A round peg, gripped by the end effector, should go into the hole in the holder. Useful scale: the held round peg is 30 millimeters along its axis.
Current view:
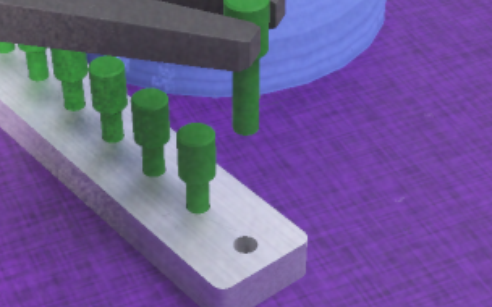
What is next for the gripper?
It's lined up and straight, so push it straight in.
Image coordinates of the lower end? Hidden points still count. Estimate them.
(245, 127)
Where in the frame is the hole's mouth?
(245, 244)
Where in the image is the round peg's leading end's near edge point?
(245, 135)
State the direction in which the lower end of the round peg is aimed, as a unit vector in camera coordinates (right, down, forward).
[0.01, 0.73, 0.68]
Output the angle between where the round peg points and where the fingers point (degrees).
90.0
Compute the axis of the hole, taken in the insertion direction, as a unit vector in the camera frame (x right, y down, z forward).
[0.01, 0.73, 0.68]
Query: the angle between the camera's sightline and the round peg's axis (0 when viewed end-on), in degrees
52.3
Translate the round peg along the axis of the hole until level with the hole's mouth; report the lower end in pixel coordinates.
(245, 244)
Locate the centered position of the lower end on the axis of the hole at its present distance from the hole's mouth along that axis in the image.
(246, 127)
